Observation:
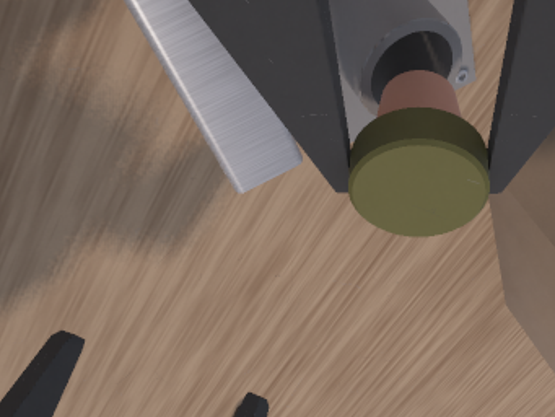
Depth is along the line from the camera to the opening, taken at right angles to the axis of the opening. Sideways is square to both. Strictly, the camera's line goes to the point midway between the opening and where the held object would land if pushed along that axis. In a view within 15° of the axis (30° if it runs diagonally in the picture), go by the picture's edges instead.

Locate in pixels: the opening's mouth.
(412, 73)

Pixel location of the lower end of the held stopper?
(418, 101)

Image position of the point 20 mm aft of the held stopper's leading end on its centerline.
(418, 157)

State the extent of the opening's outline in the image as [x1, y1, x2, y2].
[370, 31, 452, 111]

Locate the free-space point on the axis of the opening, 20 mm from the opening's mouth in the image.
(450, 120)

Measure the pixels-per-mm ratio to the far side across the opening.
2.9

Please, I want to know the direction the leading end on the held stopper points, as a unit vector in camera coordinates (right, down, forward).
[0.01, -0.82, 0.58]

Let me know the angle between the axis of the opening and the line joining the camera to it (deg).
45

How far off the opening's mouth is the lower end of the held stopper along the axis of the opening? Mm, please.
6 mm

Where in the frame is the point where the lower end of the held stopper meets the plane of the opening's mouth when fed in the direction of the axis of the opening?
(408, 87)

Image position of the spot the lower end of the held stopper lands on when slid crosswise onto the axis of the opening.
(423, 86)

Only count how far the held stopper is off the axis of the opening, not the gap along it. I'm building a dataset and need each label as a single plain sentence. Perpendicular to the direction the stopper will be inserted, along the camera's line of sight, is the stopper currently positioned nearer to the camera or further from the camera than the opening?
It is positioned further from the camera.

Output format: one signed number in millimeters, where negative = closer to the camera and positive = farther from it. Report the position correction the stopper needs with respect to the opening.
-3

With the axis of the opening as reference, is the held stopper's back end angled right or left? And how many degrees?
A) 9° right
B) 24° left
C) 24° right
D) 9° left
B
